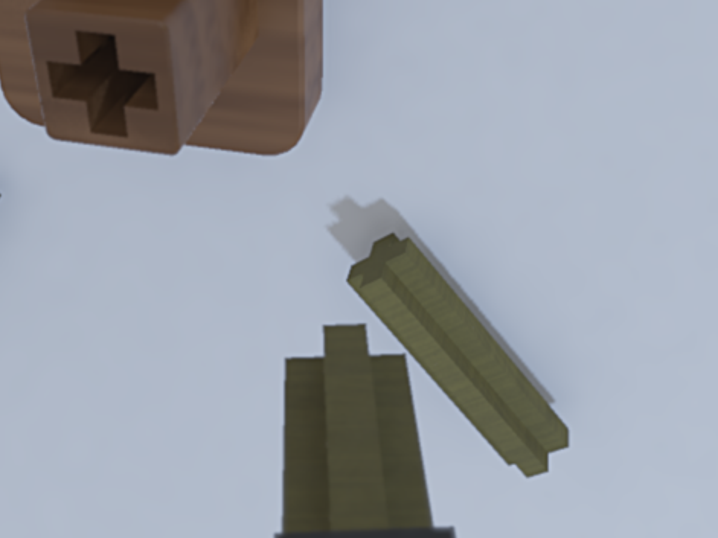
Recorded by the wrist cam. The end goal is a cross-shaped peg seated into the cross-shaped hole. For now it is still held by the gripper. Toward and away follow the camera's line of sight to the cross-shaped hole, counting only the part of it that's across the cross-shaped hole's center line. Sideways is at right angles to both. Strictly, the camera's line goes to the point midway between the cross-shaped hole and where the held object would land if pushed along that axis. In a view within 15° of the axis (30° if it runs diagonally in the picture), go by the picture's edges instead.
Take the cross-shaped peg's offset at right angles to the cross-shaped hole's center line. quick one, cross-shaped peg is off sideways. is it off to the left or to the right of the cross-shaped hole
to the right
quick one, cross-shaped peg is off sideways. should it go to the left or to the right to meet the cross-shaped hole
to the left
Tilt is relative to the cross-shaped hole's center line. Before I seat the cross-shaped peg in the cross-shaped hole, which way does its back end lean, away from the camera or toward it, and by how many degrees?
Toward the camera, by 10 degrees.
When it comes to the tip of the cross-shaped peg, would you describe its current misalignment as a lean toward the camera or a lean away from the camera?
Away
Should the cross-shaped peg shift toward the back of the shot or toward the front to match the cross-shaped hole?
Toward the front
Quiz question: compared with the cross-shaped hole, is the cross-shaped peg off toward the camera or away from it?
Away from it
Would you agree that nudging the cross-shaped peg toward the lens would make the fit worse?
No
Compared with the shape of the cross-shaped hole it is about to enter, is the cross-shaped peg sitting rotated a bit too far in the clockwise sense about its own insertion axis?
No
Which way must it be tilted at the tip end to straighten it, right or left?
right
